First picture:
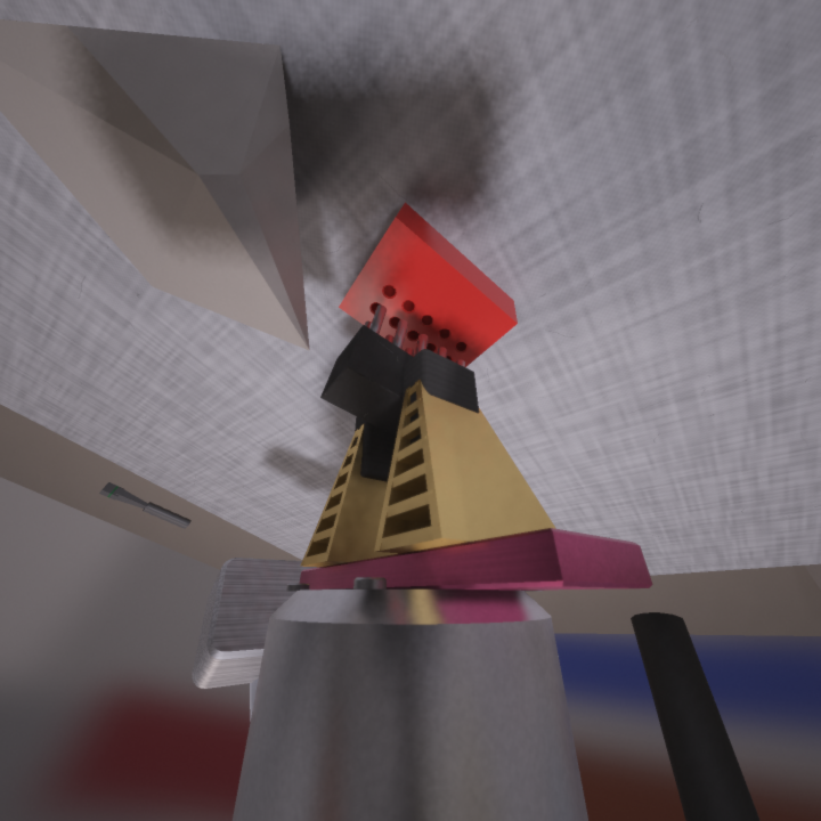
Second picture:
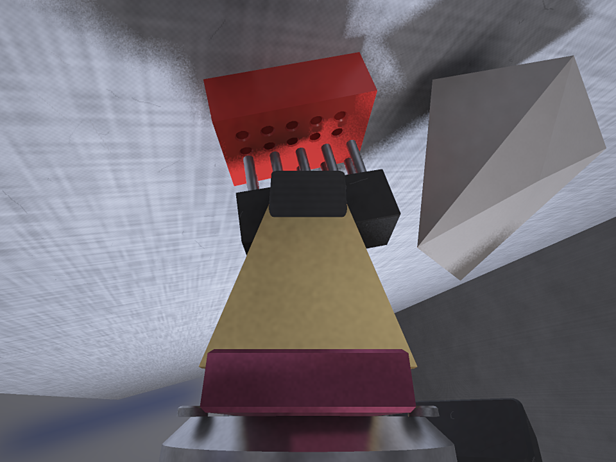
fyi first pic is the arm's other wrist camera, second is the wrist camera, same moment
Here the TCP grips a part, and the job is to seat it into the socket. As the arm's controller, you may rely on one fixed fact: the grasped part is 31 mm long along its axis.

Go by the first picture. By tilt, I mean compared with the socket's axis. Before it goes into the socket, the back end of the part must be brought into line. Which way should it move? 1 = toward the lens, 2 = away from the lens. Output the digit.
1
